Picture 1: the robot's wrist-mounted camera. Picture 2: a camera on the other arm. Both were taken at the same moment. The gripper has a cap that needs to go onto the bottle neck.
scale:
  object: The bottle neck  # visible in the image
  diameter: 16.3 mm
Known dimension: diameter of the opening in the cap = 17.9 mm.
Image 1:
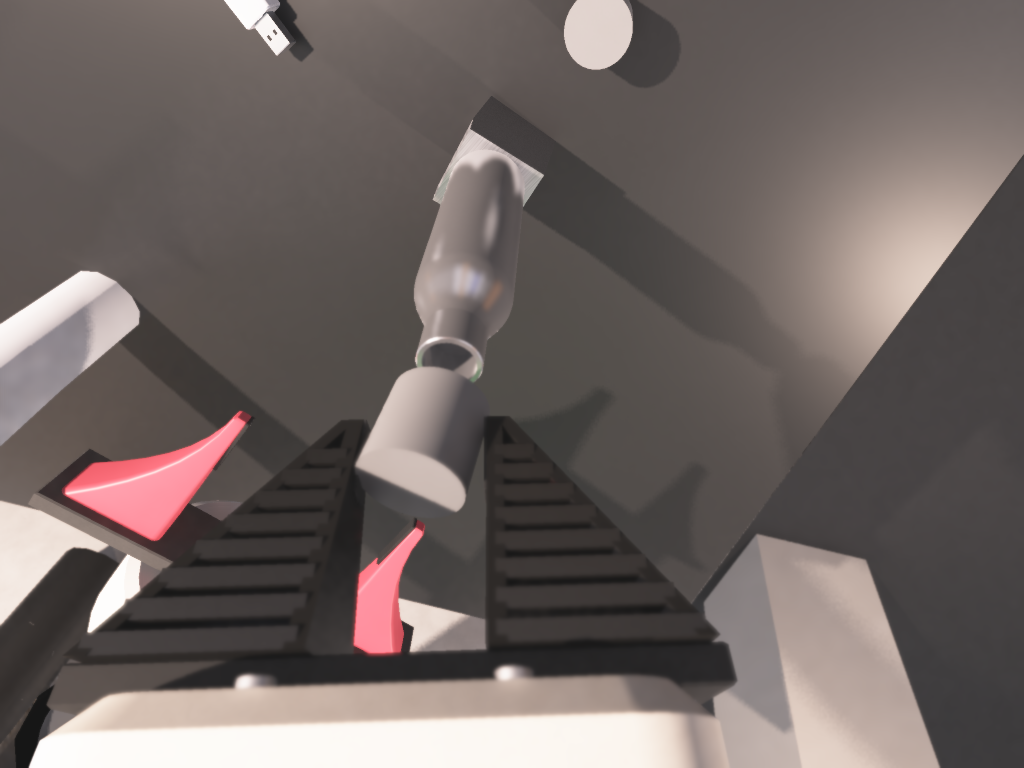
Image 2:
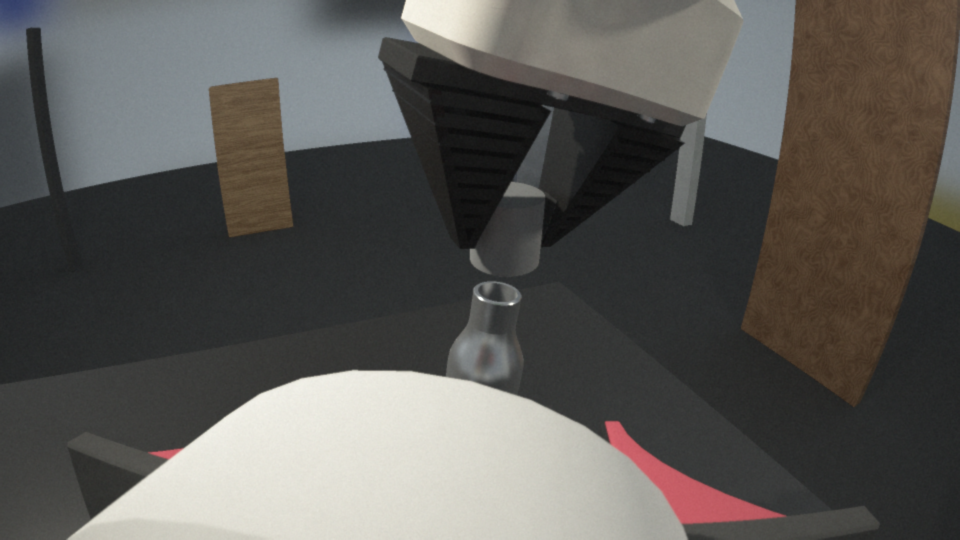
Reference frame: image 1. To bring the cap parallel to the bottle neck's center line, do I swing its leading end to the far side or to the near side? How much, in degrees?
Far side, 3°
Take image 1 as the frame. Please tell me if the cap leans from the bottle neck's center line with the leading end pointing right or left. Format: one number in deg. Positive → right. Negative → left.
+7
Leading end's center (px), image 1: [441, 403]
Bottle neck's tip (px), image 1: [449, 364]
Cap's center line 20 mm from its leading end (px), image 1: [414, 474]
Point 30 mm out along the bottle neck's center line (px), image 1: [428, 463]
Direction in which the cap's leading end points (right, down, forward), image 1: [0.19, -0.69, 0.70]
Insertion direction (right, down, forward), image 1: [0.06, -0.69, 0.72]
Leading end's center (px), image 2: [504, 259]
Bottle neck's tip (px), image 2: [497, 292]
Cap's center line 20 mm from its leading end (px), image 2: [508, 202]
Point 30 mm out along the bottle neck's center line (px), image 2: [511, 207]
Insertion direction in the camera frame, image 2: [-0.13, 0.90, 0.42]
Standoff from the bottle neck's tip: 12 mm
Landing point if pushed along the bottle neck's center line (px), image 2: [498, 293]
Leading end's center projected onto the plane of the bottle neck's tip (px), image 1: [449, 366]
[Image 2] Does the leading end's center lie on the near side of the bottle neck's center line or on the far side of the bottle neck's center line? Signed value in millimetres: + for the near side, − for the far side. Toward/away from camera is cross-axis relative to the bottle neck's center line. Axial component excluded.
+1
